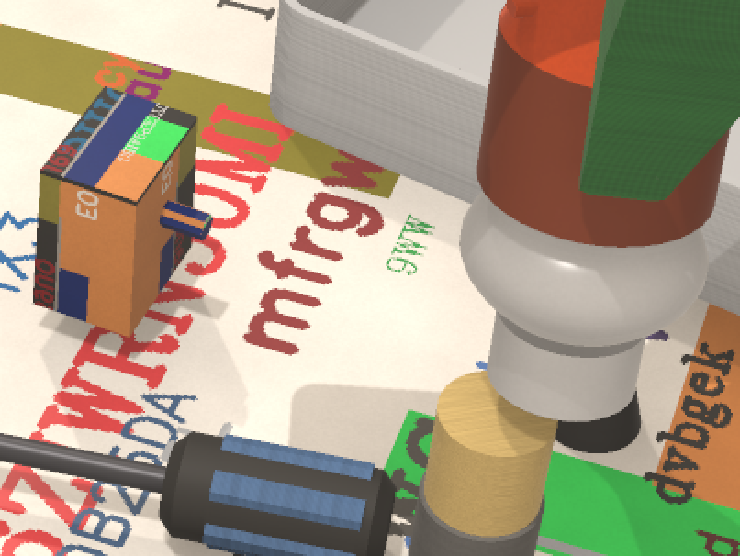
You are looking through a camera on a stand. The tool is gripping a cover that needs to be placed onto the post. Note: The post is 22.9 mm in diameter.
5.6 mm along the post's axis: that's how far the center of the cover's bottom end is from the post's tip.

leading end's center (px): (560, 378)
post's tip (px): (497, 413)
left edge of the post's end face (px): (437, 401)
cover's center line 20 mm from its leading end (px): (576, 290)
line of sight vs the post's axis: 46°
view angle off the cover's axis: 56°
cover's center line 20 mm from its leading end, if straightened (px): (576, 301)
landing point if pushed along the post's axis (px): (556, 399)
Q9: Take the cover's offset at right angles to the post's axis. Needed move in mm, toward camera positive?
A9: 6.8 mm
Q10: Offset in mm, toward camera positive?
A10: -6.8 mm
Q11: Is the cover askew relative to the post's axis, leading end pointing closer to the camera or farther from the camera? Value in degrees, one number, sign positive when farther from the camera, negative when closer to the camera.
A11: -9
